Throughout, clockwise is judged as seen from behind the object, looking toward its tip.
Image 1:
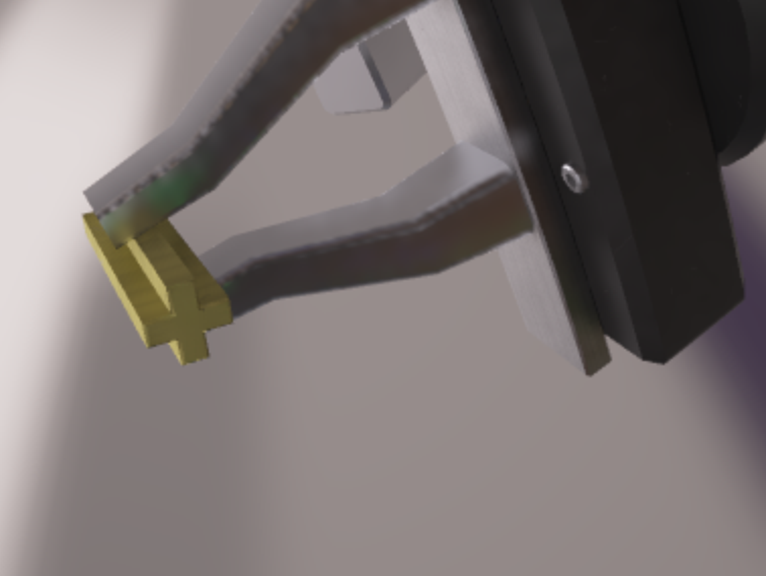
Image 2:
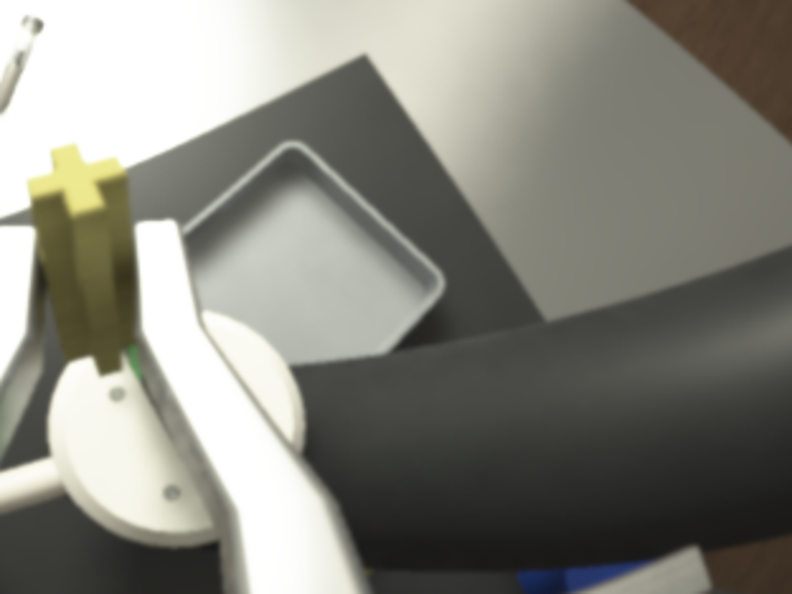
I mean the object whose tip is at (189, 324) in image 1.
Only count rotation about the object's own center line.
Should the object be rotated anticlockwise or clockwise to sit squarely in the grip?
clockwise

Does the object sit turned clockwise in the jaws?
no
